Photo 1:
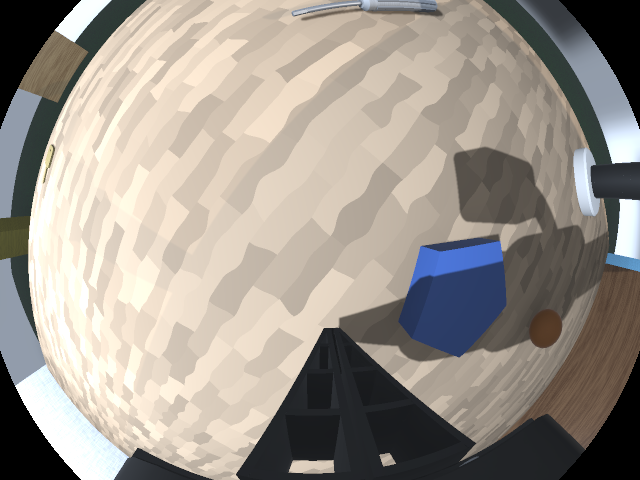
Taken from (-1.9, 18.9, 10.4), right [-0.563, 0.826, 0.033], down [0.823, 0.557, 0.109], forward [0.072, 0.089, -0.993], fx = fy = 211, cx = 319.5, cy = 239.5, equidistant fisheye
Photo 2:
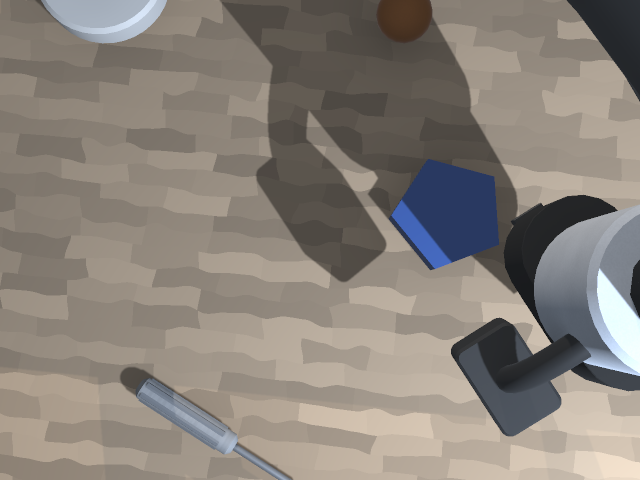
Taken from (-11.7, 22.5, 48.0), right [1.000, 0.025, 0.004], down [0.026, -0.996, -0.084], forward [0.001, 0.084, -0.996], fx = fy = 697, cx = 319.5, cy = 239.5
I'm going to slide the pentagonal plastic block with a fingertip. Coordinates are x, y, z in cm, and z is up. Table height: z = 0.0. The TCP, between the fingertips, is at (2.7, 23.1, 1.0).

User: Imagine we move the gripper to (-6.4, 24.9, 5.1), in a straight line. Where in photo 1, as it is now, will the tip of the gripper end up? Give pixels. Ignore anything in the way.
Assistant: (514, 214)

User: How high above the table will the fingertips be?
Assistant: 5.1 cm

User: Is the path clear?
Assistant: Yes

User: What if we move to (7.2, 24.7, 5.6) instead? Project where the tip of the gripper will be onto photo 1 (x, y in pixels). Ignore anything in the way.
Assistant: (309, 459)
